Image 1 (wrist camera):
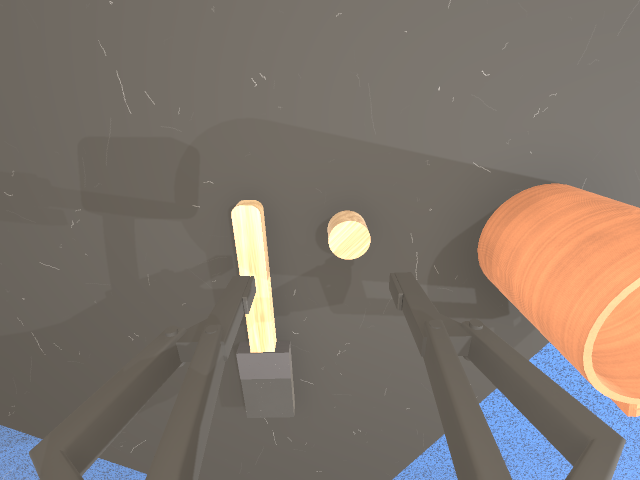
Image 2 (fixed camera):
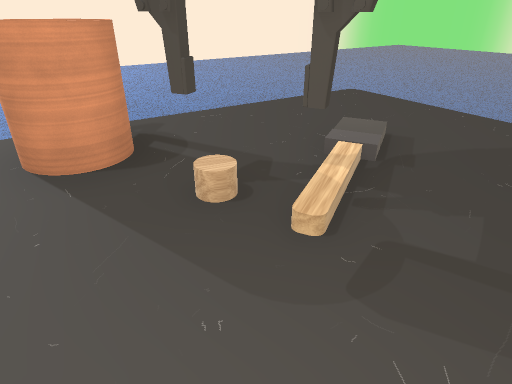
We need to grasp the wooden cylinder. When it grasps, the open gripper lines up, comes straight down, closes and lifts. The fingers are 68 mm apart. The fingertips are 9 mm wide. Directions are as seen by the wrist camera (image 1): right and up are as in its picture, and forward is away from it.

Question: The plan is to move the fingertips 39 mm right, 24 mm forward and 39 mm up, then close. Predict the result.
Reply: The fingers miss it, and close on air.

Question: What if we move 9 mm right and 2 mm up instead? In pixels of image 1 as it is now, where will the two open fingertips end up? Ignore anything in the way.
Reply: [272, 279] and [406, 276]

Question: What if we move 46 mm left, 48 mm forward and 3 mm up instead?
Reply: [200, 268] and [303, 266]

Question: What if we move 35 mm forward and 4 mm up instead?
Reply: [267, 269] and [376, 266]
